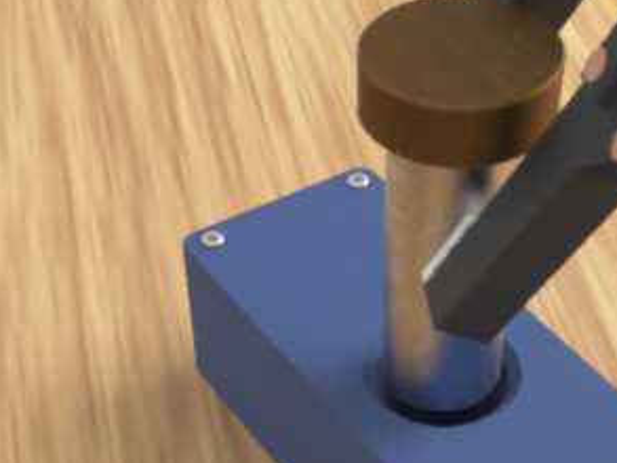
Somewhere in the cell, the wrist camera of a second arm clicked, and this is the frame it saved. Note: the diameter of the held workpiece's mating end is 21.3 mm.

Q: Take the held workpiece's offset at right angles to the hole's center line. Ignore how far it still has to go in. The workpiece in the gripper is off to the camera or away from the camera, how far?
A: To the camera, 1.1 mm.
